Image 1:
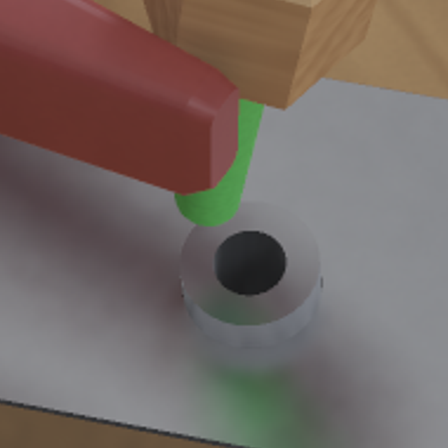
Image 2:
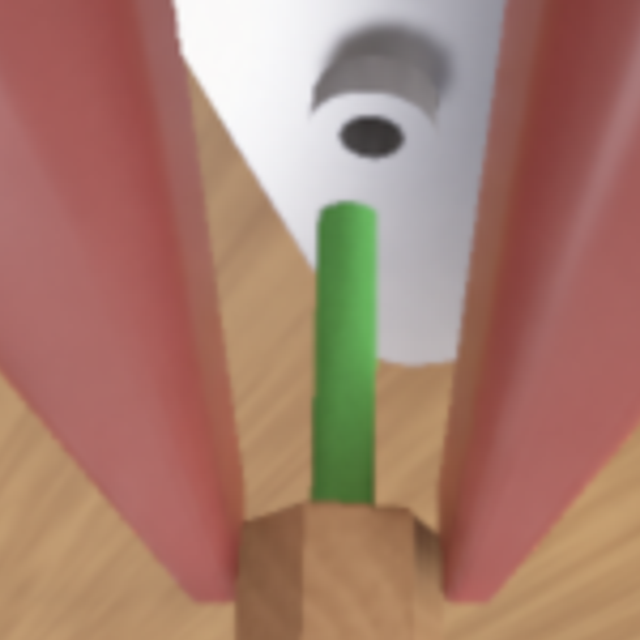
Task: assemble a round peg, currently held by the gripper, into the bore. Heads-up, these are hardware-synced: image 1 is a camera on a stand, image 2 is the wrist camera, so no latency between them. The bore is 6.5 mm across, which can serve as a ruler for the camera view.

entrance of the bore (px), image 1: (249, 262)
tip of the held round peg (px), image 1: (207, 196)
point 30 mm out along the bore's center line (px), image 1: (232, 82)
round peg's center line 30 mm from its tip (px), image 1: (249, 10)
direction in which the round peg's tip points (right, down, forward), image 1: [-0.12, 0.34, 0.93]
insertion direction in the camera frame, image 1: [0.05, 0.37, 0.93]
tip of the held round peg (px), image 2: (347, 215)
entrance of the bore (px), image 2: (371, 137)
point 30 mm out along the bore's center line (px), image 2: (347, 407)
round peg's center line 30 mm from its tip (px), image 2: (342, 530)
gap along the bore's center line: 11.5 mm
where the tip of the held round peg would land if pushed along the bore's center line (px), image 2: (356, 117)
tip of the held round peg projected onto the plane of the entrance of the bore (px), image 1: (215, 261)

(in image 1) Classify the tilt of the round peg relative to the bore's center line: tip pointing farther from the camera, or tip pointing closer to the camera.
farther

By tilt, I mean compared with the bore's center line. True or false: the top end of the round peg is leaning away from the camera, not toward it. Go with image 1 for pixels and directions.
False

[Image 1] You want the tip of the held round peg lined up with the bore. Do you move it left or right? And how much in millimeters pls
right, 3.1 mm

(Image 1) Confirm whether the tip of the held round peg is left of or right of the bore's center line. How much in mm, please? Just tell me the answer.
left, 3.1 mm

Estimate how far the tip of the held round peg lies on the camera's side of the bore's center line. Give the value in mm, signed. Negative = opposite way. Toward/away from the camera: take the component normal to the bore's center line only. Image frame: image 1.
-0.6

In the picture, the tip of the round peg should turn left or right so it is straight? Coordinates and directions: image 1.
right

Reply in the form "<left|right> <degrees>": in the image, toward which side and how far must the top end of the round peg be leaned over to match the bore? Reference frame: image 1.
left 9
